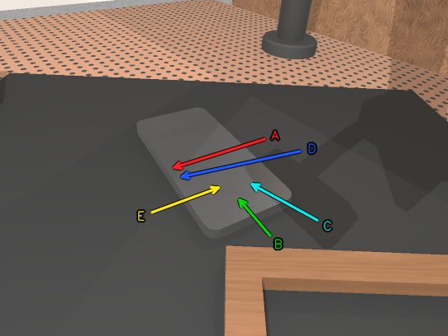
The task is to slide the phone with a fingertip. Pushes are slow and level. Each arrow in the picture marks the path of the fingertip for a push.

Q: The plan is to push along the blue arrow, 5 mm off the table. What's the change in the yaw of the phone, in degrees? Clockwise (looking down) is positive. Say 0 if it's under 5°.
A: 33
